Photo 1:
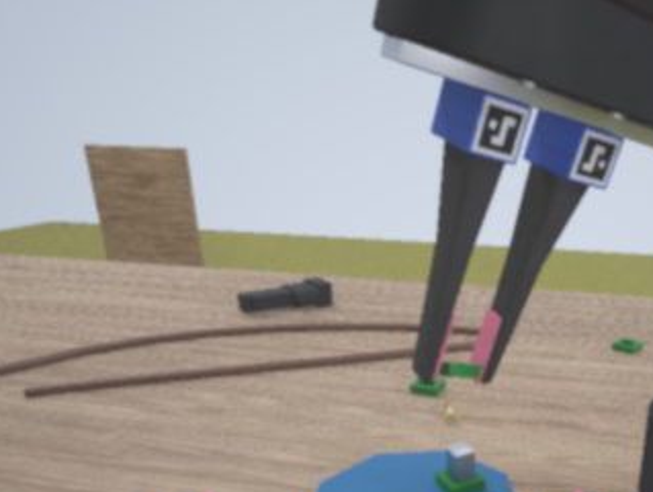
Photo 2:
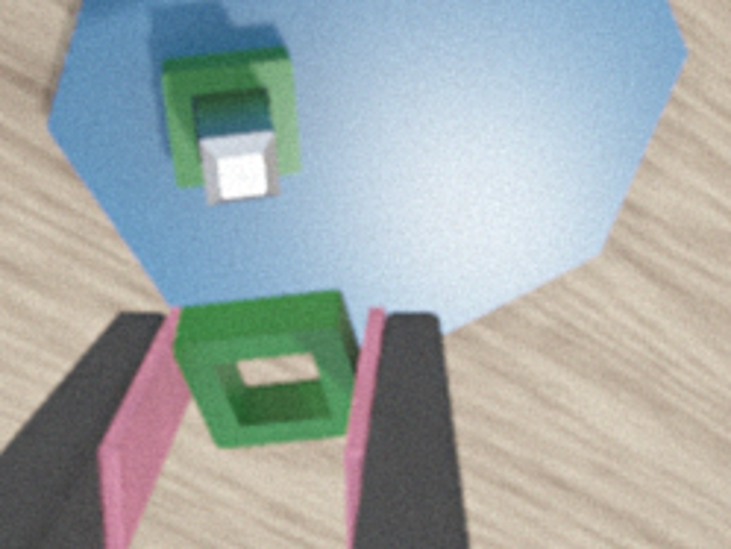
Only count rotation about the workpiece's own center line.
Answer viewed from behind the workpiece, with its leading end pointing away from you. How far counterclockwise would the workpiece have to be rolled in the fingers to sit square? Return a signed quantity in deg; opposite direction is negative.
-9.5
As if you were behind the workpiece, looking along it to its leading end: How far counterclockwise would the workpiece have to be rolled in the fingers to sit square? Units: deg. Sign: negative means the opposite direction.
-9.5
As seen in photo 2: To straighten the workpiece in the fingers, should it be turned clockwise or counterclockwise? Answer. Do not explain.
clockwise
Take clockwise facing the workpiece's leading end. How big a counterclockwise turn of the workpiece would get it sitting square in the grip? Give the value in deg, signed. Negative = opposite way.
9.5
